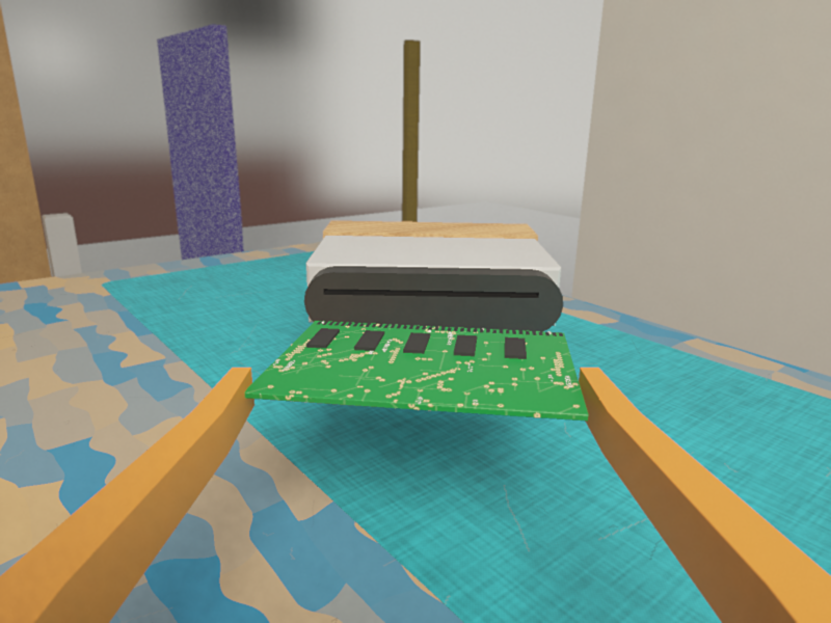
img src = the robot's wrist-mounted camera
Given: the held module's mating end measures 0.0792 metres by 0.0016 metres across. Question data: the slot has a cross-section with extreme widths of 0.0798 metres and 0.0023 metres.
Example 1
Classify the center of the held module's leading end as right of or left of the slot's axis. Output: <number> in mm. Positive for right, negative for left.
0.6
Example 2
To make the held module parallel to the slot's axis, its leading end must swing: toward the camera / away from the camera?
toward
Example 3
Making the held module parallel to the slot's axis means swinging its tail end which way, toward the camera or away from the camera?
away
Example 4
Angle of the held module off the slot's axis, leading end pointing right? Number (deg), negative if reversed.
8
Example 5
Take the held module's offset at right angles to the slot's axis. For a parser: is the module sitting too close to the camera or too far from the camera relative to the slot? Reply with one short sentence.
It is too far from the camera.
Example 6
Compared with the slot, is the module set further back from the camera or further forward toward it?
Further back
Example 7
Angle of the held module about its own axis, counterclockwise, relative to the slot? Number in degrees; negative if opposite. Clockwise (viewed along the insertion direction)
1
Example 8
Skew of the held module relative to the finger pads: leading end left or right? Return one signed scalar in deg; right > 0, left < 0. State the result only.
8
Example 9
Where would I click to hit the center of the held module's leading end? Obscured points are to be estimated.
(436, 328)
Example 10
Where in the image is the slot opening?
(431, 293)
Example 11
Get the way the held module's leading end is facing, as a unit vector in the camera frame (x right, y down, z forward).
[0.14, -0.29, 0.95]
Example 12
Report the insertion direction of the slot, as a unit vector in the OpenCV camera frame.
[0.00, -0.32, 0.95]
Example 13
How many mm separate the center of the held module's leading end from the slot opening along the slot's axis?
33.9 mm
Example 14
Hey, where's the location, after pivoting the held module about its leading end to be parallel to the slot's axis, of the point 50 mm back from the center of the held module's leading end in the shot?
(443, 402)
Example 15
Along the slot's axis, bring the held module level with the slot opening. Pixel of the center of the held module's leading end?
(433, 296)
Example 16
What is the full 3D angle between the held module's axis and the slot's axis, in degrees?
8°
